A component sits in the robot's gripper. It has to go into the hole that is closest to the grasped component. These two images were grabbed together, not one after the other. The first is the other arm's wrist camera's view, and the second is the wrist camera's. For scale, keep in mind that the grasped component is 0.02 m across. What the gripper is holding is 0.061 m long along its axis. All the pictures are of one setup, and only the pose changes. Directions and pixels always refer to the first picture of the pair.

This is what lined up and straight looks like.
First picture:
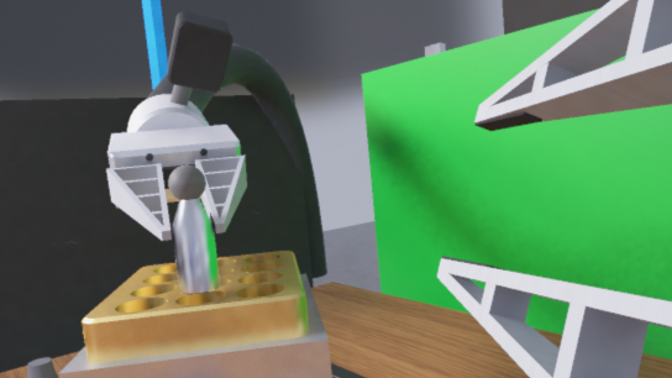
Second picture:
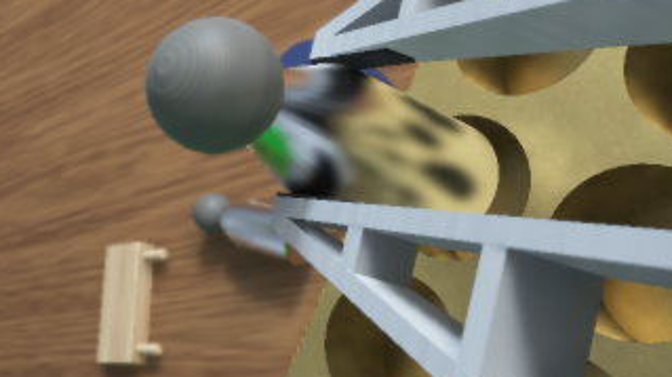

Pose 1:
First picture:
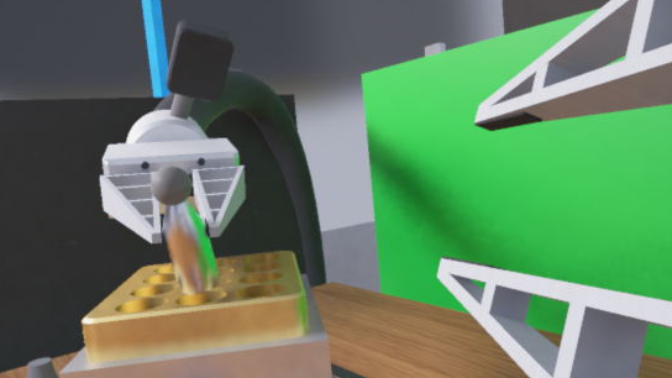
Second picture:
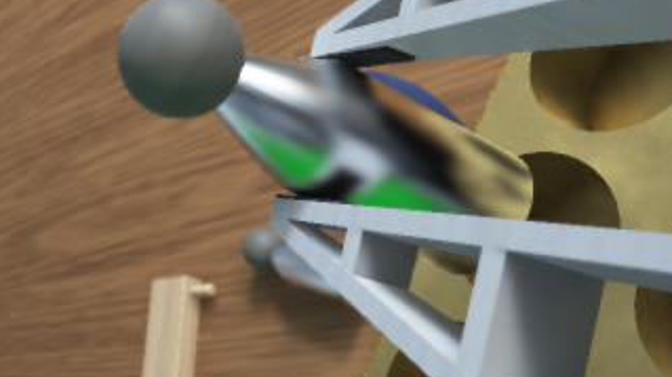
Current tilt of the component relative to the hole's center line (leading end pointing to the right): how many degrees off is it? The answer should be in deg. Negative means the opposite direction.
8
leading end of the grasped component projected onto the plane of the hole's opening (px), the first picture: [201, 298]
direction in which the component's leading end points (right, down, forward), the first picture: [0.15, 0.89, 0.43]
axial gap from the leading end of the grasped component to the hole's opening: 8.0 mm
